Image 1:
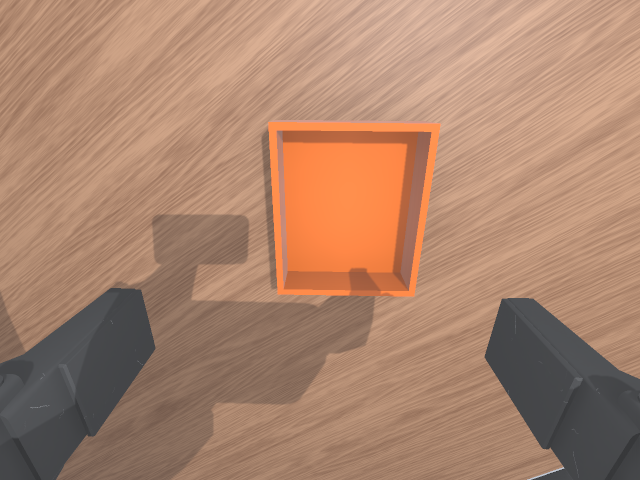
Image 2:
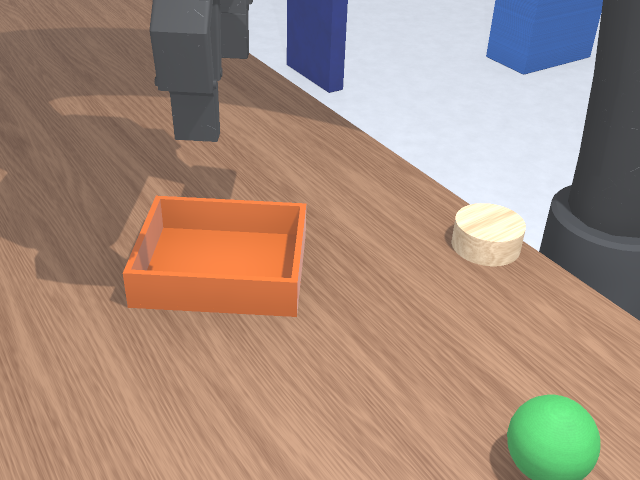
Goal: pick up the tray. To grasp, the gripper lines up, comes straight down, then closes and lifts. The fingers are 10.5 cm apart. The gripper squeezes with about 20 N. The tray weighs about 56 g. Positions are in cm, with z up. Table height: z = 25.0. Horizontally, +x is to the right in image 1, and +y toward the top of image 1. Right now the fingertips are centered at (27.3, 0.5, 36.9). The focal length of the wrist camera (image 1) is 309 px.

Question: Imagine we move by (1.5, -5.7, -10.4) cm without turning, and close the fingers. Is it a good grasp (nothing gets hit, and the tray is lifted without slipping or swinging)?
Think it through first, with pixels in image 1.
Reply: Open fingertips: (268, 291) and (421, 295)
Their height above the table: 1.5 cm
Way in: clear.
The fingers overlap it by 1.2 cm from their tips.
Width at the pads: 8.7 cm
Once gripped, the pads press on it head-on.
Weight: about 56 g
Center of mass: (347, 209), 5.0 cm horizontally from the middle of where it's gripped
The pads can hold that.
Answer: Yes.

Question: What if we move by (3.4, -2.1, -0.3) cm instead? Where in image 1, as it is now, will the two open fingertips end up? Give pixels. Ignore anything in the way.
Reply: (266, 365) and (574, 373)

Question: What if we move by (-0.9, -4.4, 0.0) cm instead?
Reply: (150, 417) and (439, 425)

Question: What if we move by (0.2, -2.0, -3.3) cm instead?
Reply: (203, 308) and (447, 315)

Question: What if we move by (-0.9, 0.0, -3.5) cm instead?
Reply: (172, 265) and (427, 271)

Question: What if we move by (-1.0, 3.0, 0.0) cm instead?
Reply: (87, 228) and (478, 237)

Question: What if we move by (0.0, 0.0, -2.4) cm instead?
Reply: (182, 280) and (460, 287)
